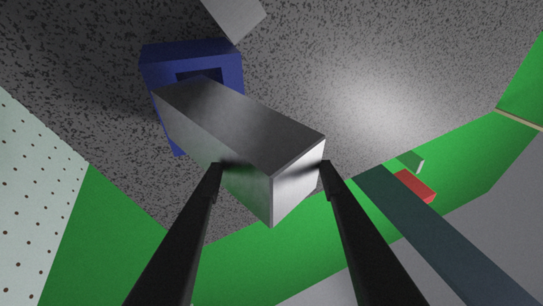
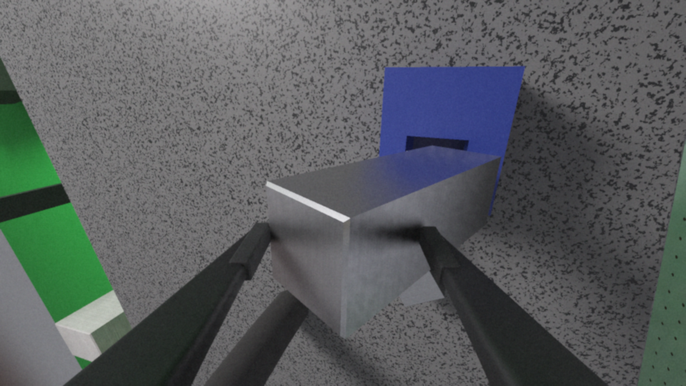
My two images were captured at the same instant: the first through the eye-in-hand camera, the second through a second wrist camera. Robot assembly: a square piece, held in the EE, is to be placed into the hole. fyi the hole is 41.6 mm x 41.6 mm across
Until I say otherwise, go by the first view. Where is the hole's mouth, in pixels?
(202, 92)
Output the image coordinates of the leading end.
(184, 105)
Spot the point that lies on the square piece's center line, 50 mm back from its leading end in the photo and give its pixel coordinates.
(219, 130)
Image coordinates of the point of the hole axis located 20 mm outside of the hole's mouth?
(205, 101)
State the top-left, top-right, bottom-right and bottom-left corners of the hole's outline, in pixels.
(172, 73), (221, 66), (227, 108), (185, 116)
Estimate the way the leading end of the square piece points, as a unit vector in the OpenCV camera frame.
[-0.72, -0.46, 0.52]
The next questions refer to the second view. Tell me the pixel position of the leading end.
(458, 183)
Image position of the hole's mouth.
(432, 166)
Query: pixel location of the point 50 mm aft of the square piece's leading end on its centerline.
(416, 202)
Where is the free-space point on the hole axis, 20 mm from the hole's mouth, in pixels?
(430, 174)
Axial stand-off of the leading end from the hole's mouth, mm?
25.0 mm
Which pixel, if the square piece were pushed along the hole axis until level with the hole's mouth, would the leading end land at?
(458, 172)
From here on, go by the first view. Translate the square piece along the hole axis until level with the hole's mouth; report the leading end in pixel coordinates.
(181, 93)
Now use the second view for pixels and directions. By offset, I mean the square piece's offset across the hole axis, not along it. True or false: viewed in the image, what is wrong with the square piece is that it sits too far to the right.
True
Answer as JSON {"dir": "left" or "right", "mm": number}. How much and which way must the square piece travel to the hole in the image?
{"dir": "left", "mm": 17.8}
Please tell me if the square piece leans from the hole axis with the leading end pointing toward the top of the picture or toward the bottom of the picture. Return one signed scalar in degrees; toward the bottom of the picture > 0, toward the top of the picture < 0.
1
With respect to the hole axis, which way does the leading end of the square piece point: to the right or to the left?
Right
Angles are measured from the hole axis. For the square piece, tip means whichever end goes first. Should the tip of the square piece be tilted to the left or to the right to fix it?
The tip should be tilted to the left.
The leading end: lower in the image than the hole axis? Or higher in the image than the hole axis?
Lower
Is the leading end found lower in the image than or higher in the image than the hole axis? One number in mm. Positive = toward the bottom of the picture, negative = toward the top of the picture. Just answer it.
2.7
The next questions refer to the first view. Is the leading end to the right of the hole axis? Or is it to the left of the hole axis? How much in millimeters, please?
Left, 17.9 mm
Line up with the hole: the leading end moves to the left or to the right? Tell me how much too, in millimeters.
Right, 17.9 mm
